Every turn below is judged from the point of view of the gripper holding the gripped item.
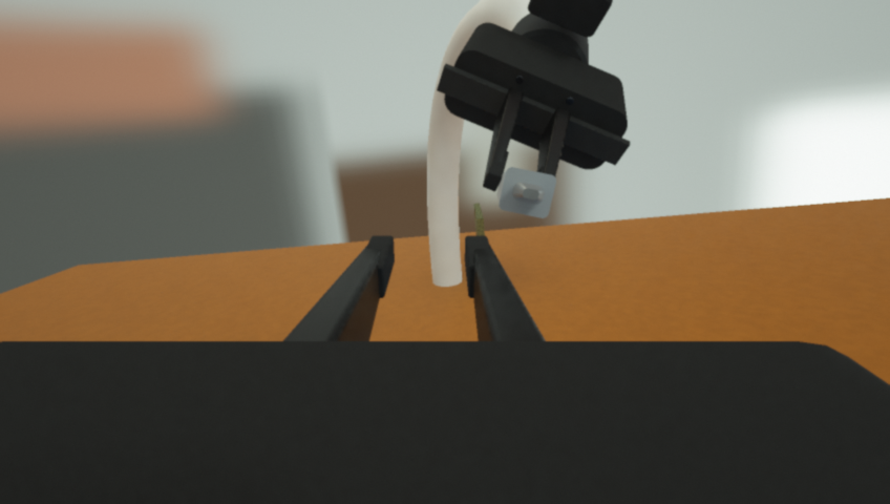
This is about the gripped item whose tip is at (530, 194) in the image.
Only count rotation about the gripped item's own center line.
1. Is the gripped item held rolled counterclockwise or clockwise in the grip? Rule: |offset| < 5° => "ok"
Clockwise
